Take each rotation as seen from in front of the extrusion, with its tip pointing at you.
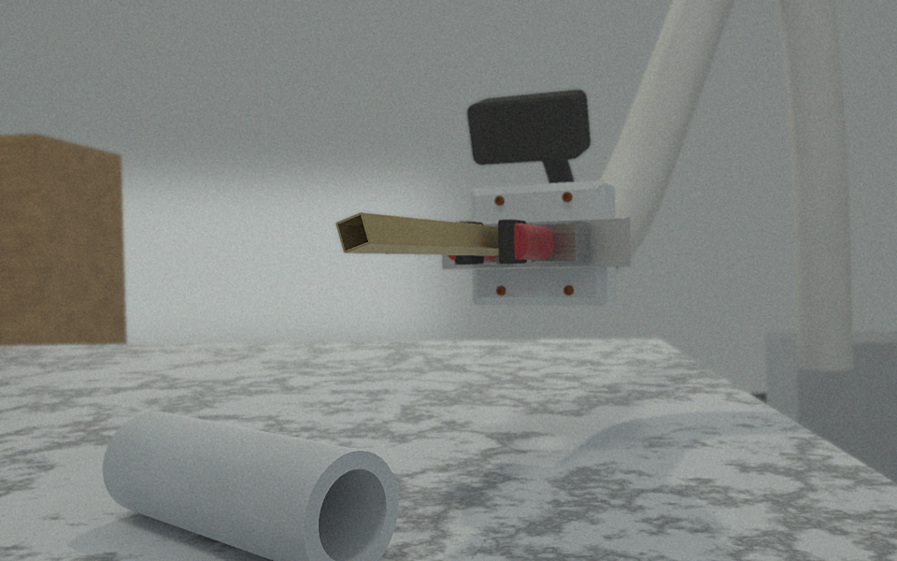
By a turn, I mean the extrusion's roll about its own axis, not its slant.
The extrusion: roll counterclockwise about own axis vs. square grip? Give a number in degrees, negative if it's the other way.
17
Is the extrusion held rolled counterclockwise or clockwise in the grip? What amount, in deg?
Counterclockwise, 17°
